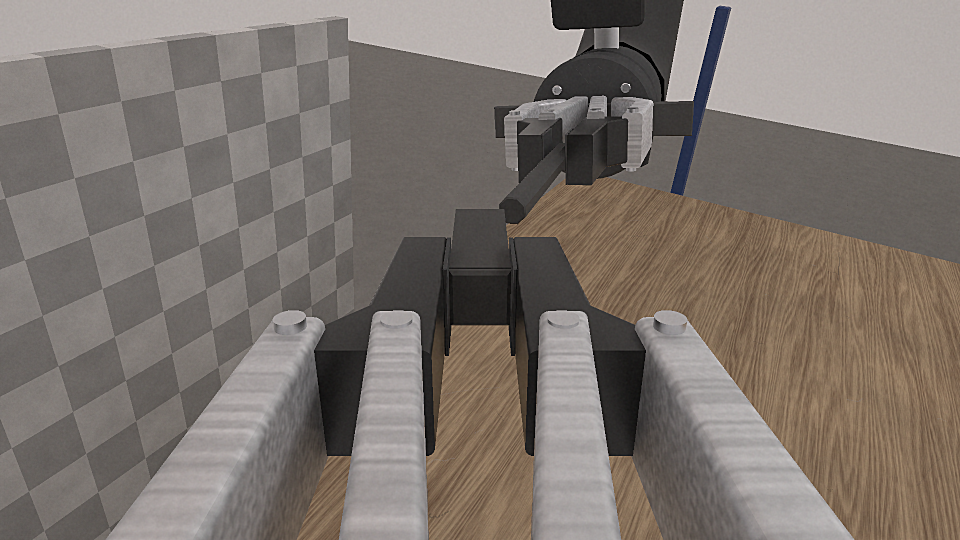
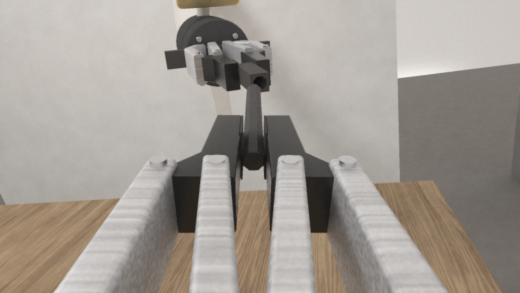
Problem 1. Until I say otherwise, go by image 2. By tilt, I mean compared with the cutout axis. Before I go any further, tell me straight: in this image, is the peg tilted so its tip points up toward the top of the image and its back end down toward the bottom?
Yes

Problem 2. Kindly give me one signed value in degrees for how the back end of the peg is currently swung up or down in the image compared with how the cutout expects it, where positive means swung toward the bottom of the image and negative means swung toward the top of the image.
+3°

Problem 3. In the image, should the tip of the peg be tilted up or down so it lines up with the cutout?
down

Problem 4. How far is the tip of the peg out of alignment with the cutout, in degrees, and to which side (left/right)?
17 degrees, right

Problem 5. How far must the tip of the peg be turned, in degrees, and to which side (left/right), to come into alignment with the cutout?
17 degrees, left

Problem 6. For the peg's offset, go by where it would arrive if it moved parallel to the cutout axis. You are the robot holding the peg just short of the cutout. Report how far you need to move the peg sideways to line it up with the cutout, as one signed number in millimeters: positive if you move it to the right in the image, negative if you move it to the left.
+8.6 mm

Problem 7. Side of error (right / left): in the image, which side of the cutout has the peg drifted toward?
Left

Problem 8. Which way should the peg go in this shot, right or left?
It should go right.
